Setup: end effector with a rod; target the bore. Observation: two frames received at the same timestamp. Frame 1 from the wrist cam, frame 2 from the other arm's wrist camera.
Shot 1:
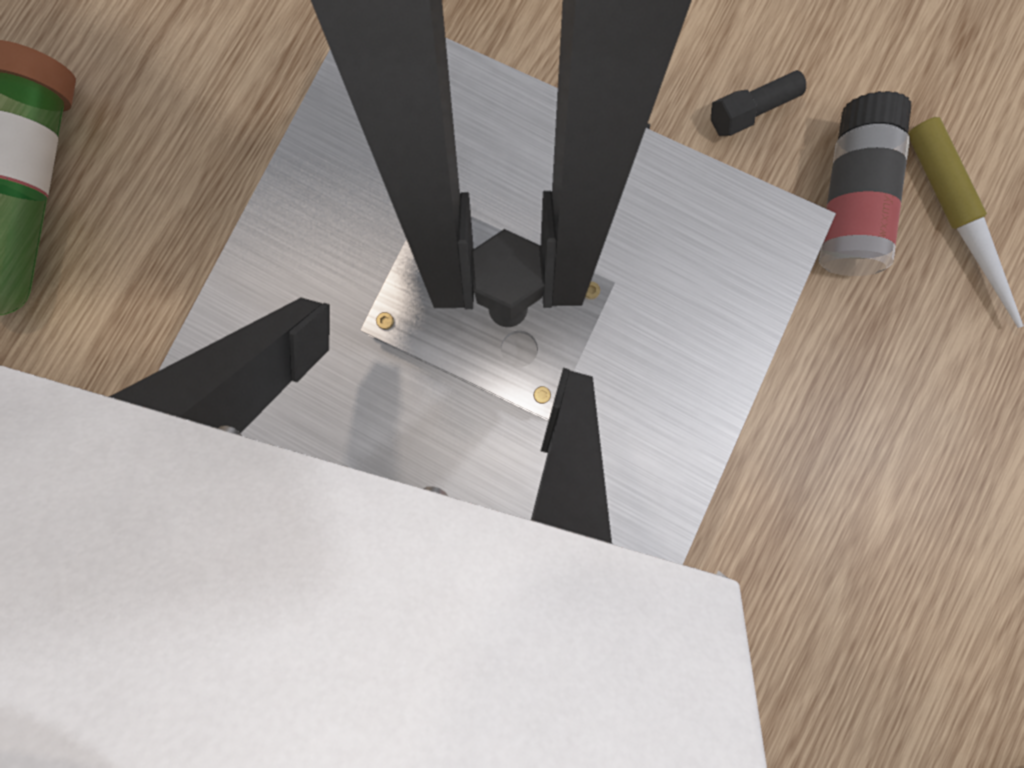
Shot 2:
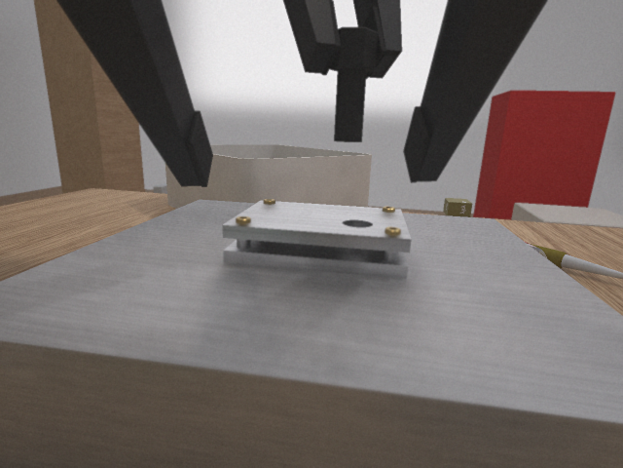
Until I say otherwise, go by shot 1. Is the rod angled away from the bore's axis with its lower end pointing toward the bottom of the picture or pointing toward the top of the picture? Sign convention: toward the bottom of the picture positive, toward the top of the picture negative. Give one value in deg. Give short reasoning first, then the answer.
Lower end at x=508, y=308
30 mm back along its center line: x=507, y=274
If it were straight, that would be at x=507, y=274
The difference has a component of 0.0 px toward the bottom of the picture
At about 4.98 px/mm, that's 0.0 / 4.98 = 0.0 mm
Its rear end leans asin(0.0 / 30) = 0° that way
So: 0

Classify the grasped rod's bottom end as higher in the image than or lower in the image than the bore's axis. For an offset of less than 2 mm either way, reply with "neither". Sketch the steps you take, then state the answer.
Lower end at x=508, y=308, bore at x=519, y=348
Gap along the axis ≈ 28.2 mm
Pushed straight in, it lands at x=508, y=329
Its miss has a component of 19.7 px toward the top of the picture
Scale that way ≈ 3.33 px/mm
Offset = 19.7 / 3.33 = 5.9 mm
So: higher

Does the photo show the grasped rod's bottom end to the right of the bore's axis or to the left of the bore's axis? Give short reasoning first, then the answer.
Lower end at x=508, y=308, bore at x=519, y=348
Gap along the axis ≈ 28.2 mm
Pushed straight in, it lands at x=508, y=329
Its miss has a component of 11.0 px left
Scale that way ≈ 3.37 px/mm
Offset = 11.0 / 3.37 = 3.3 mm
So: left
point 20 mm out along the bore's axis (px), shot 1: x=520, y=337
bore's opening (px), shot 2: x=357, y=223
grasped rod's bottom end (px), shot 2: x=347, y=141
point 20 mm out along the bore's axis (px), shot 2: x=361, y=167
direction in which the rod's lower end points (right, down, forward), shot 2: [-0.03, 0.96, 0.28]
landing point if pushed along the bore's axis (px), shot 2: x=343, y=219

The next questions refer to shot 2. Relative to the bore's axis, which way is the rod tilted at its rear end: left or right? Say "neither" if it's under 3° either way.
neither
